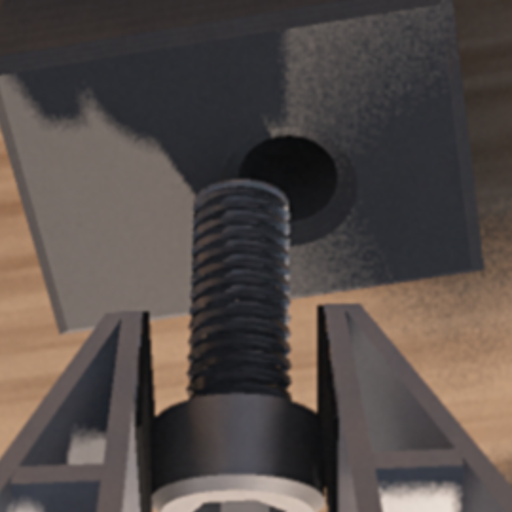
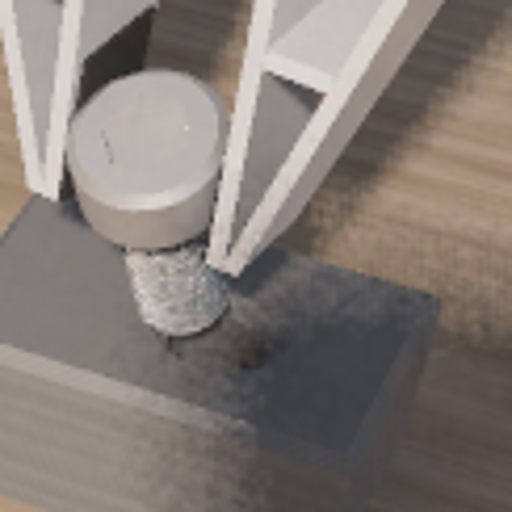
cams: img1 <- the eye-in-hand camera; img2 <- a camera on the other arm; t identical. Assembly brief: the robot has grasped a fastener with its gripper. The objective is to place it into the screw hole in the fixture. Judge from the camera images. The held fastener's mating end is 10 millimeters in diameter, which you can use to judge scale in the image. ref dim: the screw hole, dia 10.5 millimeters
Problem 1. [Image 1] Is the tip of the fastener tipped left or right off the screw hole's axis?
Right

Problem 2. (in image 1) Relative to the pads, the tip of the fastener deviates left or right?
Right

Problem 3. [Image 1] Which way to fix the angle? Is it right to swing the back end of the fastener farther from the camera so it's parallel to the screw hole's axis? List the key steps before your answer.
If it were straight, the fastener would be seen about 31° from end-on
It's seen about 61° from end-on
Its back end leans 61 - 31 = 30° farther from the camera, so its tip points closer to the camera
=> No
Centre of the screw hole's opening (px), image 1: (288, 188)
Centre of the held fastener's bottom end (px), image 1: (241, 201)
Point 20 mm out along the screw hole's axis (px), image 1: (296, 301)
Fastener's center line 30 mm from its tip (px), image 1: (237, 497)
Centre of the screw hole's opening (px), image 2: (220, 331)
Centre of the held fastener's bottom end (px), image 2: (183, 296)
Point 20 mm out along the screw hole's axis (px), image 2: (256, 169)
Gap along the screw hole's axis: 2.4 mm
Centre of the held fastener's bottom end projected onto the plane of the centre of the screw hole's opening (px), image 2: (179, 314)
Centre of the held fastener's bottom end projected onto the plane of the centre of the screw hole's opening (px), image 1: (241, 189)

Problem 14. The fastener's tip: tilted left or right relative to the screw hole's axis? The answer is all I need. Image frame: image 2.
Right
